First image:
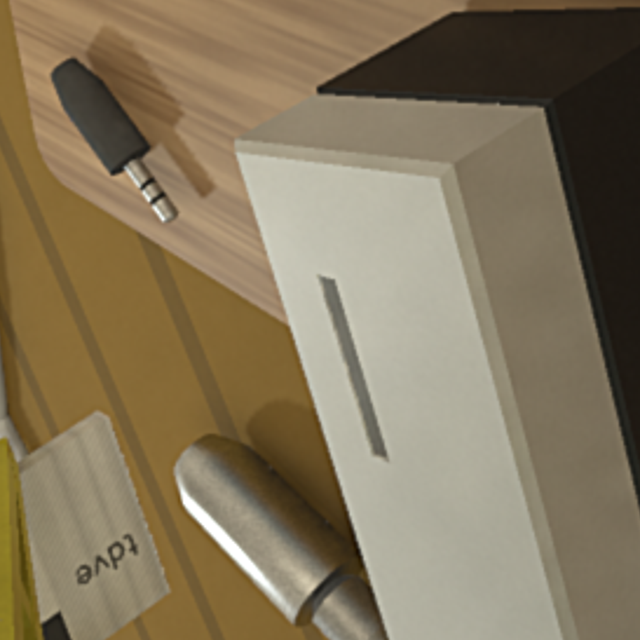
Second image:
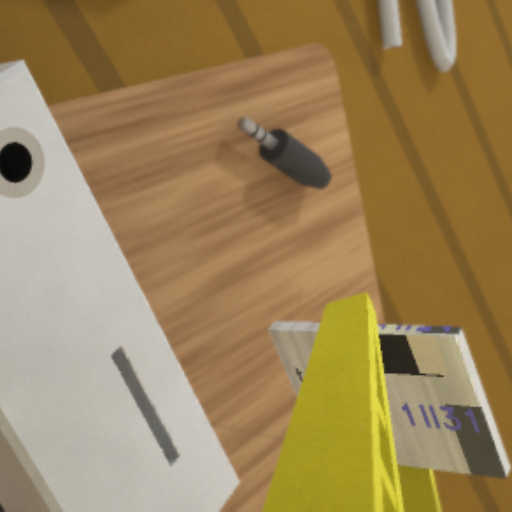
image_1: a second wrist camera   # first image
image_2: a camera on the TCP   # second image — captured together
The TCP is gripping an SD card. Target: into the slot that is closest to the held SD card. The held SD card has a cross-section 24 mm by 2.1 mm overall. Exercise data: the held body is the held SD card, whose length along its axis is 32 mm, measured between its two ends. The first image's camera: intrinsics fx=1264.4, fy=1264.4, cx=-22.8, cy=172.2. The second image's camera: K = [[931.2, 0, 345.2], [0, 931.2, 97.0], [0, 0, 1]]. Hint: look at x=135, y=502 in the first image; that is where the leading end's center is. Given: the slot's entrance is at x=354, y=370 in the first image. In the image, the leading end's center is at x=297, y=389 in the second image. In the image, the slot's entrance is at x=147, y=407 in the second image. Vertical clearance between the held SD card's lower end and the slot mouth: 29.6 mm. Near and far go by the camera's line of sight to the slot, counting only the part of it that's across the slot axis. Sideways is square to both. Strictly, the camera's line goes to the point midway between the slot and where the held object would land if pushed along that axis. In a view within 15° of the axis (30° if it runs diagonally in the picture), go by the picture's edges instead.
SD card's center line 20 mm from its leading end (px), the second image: x=408, y=398
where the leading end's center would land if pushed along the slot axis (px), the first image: x=325, y=373
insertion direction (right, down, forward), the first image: [0.82, -0.43, 0.38]
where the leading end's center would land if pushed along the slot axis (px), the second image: x=161, y=376
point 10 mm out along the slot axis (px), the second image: x=190, y=413
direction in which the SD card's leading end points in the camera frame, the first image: [0.82, -0.43, 0.38]
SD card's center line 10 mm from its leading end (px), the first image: x=64, y=551
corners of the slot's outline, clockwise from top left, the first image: x=318, y=276, x=333, y=280, x=388, y=461, x=373, y=455
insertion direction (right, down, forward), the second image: [-0.82, 0.10, 0.56]
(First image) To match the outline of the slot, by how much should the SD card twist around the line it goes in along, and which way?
Anticlockwise, 2°.
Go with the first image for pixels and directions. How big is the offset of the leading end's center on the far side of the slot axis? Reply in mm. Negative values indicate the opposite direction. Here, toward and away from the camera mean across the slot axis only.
+5.5
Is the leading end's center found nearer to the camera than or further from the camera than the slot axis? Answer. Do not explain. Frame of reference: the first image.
further
